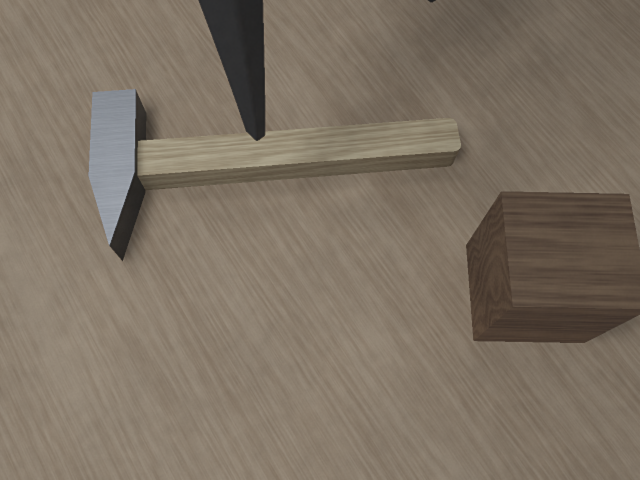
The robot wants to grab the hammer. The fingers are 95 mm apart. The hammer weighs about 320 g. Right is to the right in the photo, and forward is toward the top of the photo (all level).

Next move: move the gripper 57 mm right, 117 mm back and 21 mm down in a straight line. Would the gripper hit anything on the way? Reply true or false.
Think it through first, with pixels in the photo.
Path of the gripper's tip: (347, 61) to (502, 357)
Height above the table: 95 mm to 74 mm
Nothing is in the way.
Answer: false
